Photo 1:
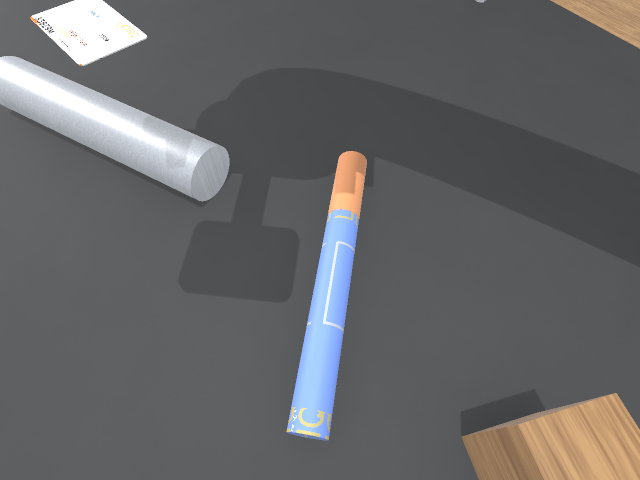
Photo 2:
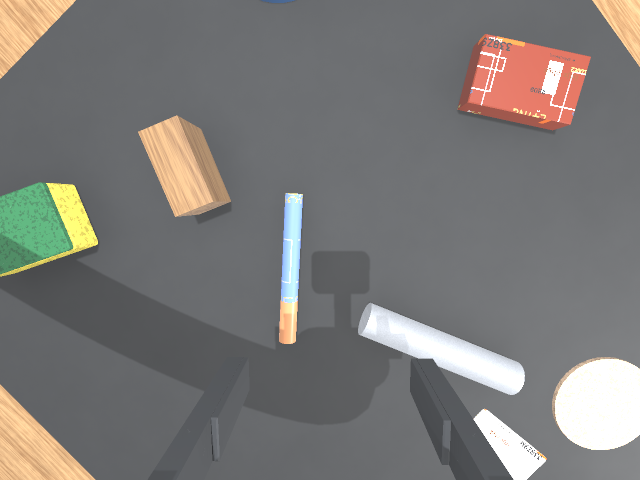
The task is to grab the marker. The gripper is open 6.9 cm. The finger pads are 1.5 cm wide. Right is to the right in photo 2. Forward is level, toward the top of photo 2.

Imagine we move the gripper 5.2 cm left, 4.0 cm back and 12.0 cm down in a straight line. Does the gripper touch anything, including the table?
No.
